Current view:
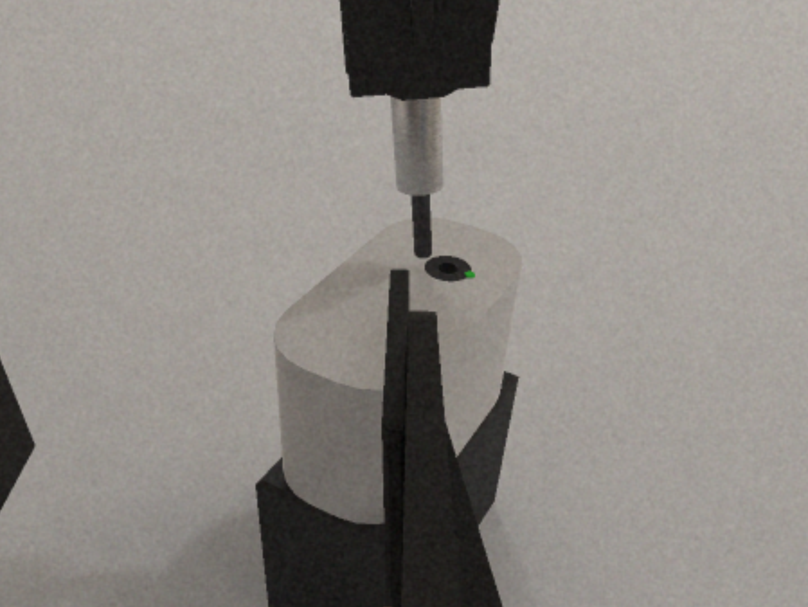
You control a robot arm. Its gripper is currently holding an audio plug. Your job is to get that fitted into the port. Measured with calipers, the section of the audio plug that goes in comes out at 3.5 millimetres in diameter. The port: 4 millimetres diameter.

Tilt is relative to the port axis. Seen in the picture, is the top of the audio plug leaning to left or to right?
left
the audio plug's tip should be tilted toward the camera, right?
no
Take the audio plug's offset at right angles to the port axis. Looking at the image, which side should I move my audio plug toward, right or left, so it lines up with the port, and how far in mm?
Right, 5 mm
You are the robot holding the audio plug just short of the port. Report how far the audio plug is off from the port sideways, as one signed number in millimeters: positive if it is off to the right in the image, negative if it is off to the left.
-5 mm
